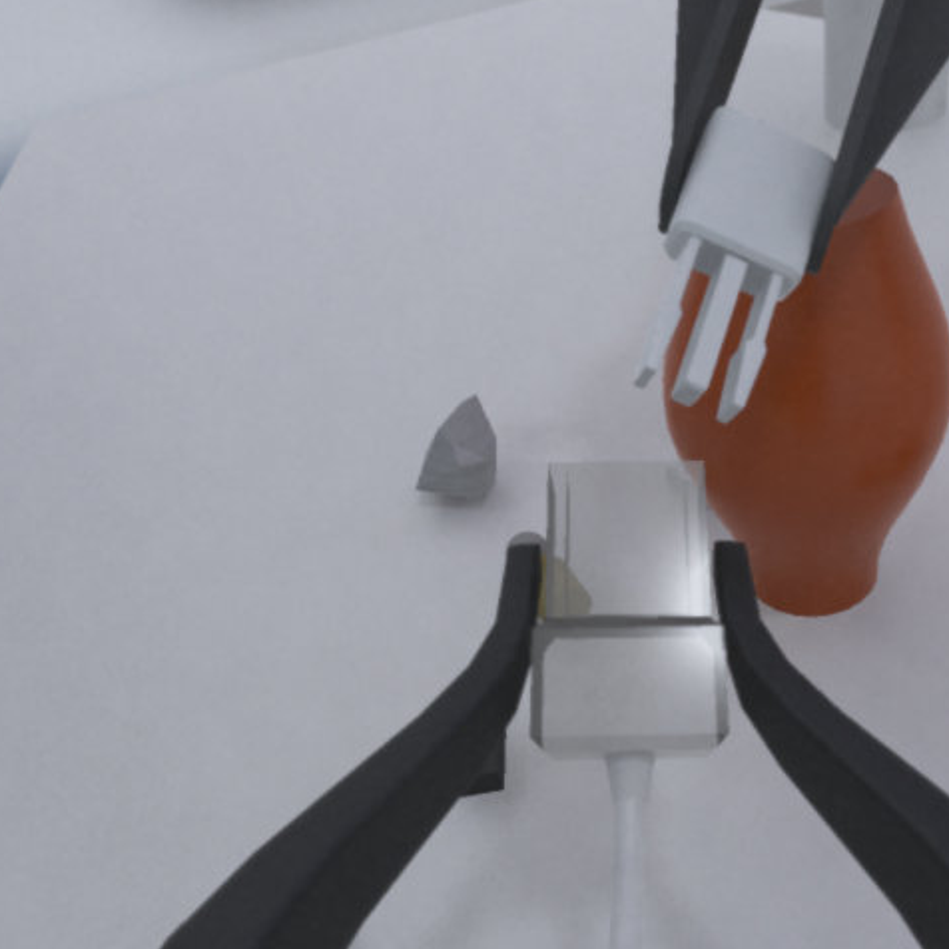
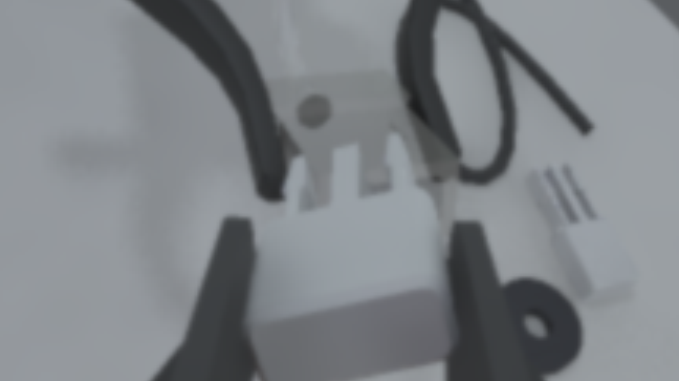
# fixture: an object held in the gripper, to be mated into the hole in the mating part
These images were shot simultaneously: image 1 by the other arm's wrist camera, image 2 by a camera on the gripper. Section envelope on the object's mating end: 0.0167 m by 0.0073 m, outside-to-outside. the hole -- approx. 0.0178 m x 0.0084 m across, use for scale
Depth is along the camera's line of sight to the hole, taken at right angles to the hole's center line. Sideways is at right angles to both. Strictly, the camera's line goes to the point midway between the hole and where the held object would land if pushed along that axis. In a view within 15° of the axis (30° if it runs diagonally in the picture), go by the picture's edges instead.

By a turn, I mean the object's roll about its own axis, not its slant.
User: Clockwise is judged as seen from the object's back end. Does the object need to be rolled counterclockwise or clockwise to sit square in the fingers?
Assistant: clockwise
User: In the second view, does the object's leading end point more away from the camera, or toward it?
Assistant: away
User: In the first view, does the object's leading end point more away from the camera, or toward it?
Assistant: toward
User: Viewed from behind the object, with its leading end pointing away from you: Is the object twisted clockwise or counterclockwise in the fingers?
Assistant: counterclockwise
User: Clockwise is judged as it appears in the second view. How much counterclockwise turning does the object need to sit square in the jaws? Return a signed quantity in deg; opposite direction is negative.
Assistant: -15.4
